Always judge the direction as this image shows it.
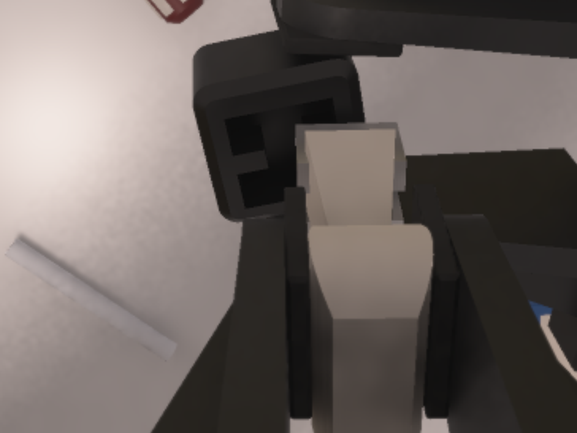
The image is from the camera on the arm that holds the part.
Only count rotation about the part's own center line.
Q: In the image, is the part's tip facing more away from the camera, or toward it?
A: away

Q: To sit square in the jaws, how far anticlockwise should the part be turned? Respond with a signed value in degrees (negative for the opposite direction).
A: 0
